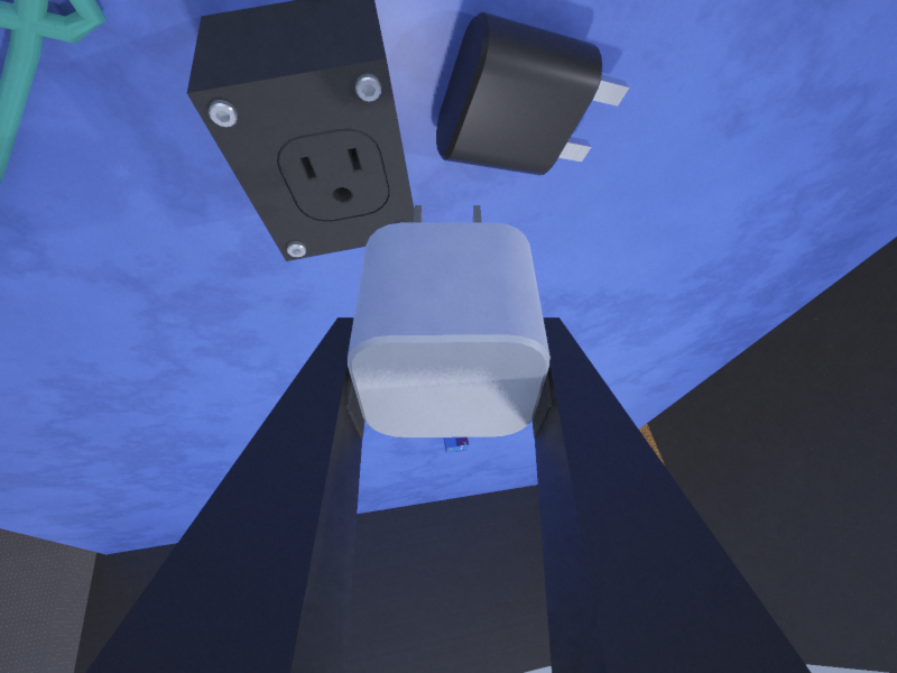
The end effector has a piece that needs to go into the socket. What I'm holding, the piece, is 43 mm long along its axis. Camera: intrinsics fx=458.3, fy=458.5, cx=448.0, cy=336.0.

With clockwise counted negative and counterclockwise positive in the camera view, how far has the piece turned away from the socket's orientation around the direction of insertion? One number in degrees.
-4.9°
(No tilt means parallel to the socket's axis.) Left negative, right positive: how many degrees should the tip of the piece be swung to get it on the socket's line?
-9.8°
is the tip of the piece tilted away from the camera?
yes
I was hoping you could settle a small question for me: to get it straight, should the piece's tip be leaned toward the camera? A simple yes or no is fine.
Yes
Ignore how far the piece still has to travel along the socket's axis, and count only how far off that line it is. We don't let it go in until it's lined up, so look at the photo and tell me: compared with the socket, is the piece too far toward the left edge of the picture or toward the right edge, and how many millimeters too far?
Toward the right edge, 25 mm
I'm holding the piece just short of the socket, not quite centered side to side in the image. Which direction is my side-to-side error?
Rightward.
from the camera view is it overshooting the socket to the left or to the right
to the right
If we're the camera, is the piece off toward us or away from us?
toward us
